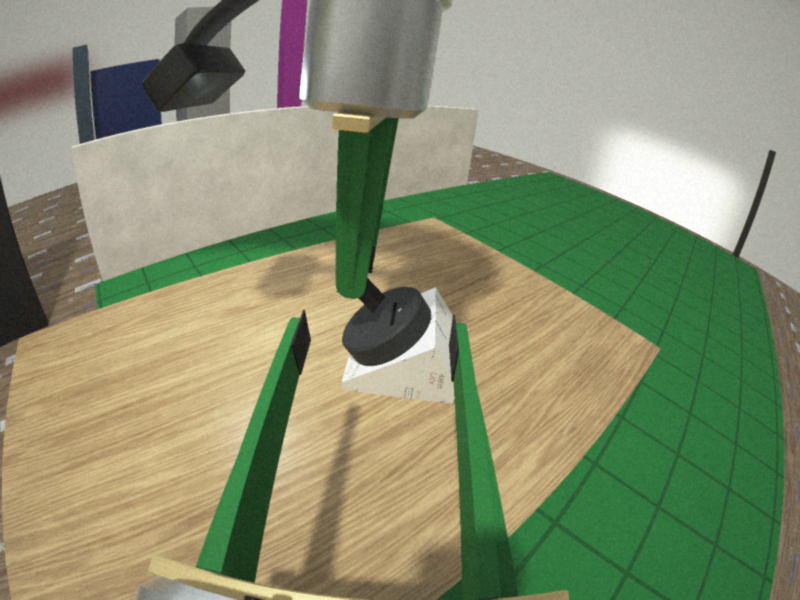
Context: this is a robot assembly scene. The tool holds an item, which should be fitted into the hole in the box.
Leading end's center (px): (379, 304)
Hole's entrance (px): (393, 312)
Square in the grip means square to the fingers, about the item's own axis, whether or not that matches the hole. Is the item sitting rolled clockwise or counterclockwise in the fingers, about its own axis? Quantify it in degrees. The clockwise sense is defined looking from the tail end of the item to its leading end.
2° counterclockwise
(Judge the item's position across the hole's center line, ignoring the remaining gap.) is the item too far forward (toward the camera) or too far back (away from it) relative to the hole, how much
too far back, 8.4 mm
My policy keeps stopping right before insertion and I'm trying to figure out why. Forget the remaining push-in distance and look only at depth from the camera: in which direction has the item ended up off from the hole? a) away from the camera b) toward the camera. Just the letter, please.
a
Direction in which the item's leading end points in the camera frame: [0.68, 0.72, 0.11]
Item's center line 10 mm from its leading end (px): (368, 292)
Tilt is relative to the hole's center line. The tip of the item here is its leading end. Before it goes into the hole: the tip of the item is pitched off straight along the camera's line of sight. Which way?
Toward the lens
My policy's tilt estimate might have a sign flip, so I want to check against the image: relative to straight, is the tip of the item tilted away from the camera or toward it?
The tip is tilted toward the camera.
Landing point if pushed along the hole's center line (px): (384, 311)
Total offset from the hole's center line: 9.3 mm
